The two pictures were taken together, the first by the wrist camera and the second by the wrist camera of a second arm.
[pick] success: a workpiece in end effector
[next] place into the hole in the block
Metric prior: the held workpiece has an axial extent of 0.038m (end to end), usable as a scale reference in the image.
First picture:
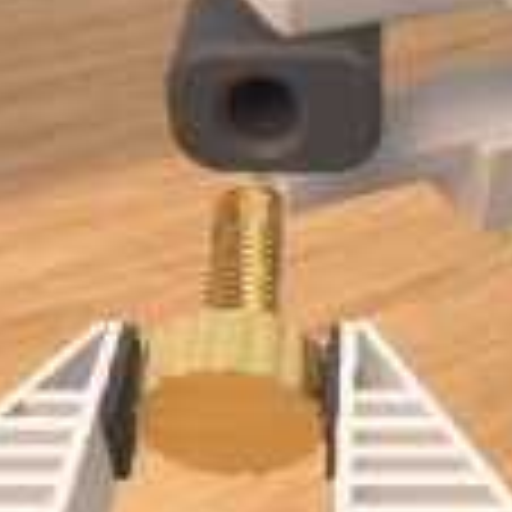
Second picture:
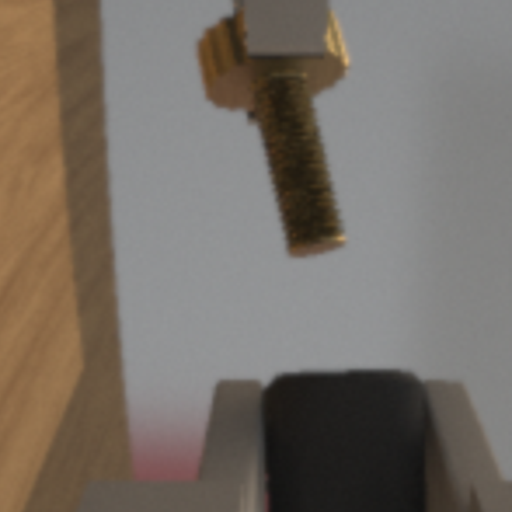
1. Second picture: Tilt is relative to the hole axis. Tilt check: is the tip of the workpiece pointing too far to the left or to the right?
right
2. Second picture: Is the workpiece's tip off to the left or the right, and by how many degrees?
The right, 10.9°
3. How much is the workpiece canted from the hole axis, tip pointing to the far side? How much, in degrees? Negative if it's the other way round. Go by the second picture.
1.4
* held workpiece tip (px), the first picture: [250, 202]
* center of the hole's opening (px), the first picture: [261, 116]
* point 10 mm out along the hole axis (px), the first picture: [255, 151]
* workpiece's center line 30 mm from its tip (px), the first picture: [235, 371]
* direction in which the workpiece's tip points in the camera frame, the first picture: [-0.01, -0.81, 0.59]
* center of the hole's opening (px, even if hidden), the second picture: [335, 378]
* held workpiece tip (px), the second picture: [317, 249]
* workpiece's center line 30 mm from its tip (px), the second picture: [277, 78]
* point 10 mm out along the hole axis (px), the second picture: [333, 314]
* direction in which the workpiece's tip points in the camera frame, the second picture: [0.22, 0.98, 0.05]
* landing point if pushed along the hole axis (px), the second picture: [321, 378]
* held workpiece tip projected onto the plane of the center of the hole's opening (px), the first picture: [261, 128]
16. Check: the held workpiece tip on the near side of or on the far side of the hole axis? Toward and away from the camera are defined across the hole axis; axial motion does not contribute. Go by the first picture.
far side
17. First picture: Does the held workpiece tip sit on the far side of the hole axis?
yes
